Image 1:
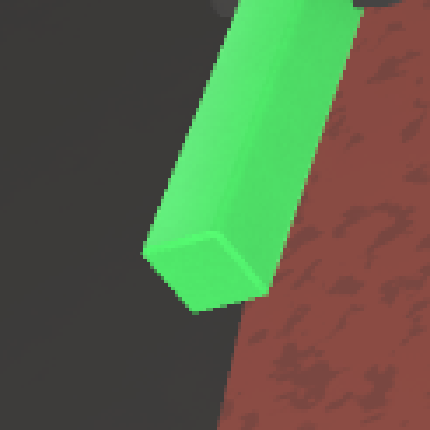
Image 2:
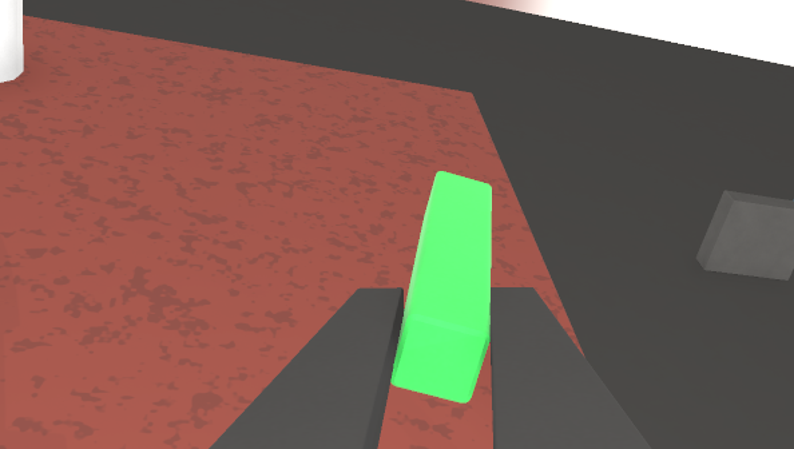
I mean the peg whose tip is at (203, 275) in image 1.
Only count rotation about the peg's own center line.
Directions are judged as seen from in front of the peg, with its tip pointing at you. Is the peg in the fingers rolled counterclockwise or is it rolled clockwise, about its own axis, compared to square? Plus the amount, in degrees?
Counterclockwise, 16 degrees
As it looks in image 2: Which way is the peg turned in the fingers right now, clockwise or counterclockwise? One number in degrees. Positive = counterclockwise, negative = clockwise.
-16
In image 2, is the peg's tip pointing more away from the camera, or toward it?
Away
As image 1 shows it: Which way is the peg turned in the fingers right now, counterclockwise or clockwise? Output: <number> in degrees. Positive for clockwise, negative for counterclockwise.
-16
